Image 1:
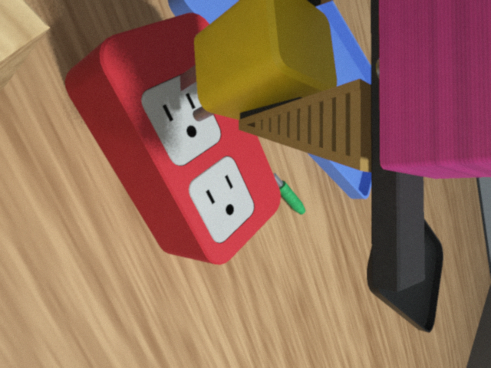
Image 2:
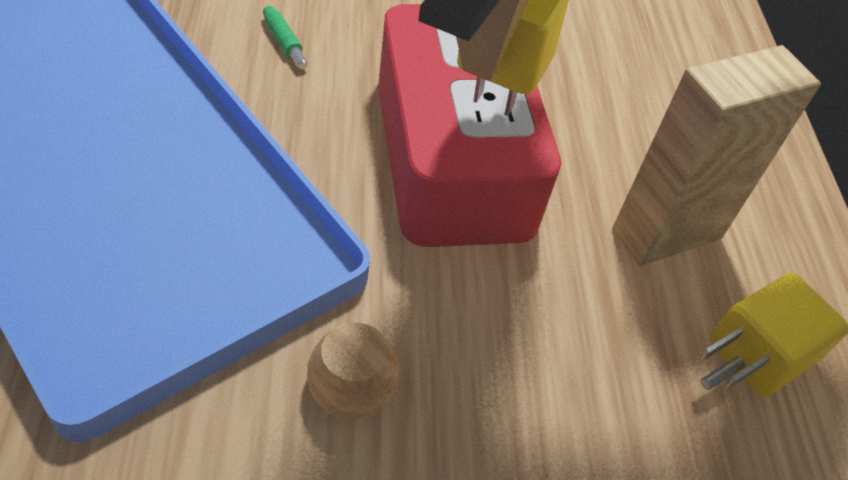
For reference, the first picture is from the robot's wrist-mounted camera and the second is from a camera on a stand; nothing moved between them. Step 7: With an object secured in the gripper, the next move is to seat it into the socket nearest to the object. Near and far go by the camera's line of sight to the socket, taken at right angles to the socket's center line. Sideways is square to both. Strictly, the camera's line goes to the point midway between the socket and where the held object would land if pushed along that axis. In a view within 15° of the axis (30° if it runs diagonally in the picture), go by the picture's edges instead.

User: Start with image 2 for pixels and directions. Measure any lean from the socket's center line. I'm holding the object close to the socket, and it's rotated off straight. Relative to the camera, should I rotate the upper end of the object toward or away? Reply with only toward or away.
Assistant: away
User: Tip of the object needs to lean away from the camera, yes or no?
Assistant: No
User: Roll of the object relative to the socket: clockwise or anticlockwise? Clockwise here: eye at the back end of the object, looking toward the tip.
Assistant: Clockwise
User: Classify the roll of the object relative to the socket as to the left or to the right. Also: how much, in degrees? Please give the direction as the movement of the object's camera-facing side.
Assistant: Left, 34 deg
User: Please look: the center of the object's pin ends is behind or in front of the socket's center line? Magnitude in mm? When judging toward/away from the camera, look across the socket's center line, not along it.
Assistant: In front, 4.8 mm
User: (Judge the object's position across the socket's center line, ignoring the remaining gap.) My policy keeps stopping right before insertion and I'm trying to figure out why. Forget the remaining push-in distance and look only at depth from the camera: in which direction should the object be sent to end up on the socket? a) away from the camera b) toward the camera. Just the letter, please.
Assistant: a
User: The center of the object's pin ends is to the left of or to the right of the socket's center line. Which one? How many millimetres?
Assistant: Right, 1.6 mm
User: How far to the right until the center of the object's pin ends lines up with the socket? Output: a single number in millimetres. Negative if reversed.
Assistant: -1.6
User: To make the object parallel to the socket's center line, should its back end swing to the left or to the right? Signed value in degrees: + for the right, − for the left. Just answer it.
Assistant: 2
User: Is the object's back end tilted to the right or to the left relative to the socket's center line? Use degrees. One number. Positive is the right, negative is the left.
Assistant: -2
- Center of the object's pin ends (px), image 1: x=196, y=101
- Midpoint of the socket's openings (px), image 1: x=185, y=118
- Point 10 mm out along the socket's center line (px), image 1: x=199, y=114
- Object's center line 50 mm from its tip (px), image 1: x=302, y=40
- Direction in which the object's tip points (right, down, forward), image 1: [-0.69, 0.17, 0.70]
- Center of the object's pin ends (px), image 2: x=499, y=94
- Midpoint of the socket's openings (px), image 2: x=492, y=106
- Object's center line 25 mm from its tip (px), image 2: x=508, y=47
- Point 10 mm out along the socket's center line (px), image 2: x=496, y=87
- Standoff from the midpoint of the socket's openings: 11.0 mm
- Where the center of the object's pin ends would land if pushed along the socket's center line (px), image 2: x=494, y=115
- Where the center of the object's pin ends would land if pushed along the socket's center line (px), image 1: x=180, y=106
